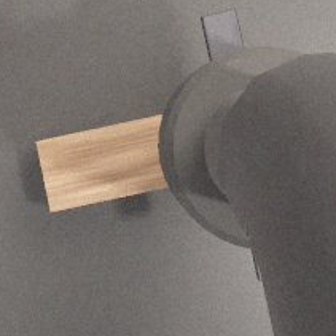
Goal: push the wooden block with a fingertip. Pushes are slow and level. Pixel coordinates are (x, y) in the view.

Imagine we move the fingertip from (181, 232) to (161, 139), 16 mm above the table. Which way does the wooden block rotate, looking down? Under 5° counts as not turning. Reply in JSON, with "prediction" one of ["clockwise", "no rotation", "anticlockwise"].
{"prediction": "anticlockwise"}
